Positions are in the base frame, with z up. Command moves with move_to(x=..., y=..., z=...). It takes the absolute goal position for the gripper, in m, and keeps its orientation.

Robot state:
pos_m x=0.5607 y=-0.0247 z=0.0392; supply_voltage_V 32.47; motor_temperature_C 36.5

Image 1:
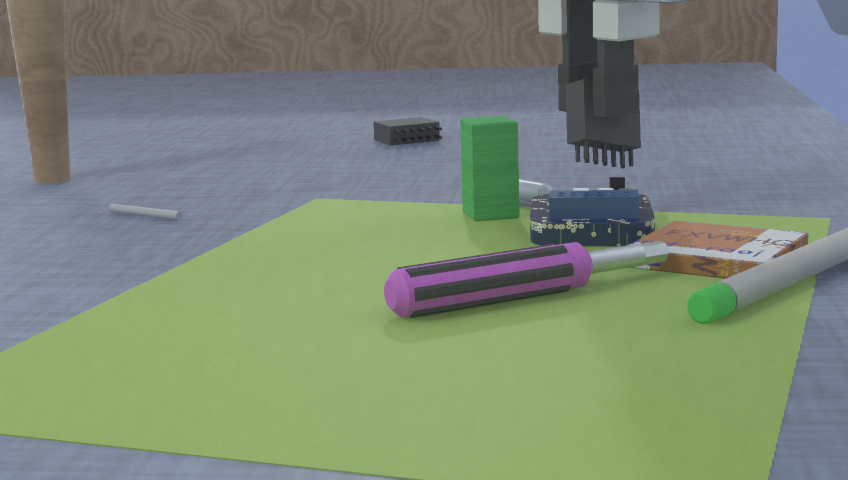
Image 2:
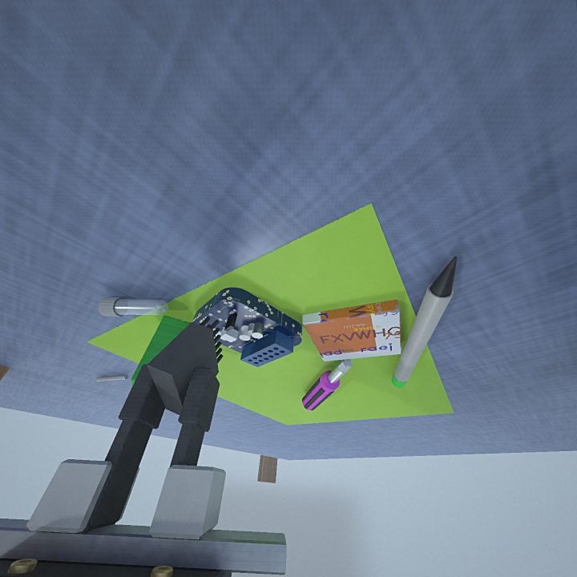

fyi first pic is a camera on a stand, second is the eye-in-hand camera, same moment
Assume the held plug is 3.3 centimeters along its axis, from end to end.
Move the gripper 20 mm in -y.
move_to(x=0.5607, y=-0.0447, z=0.0392)
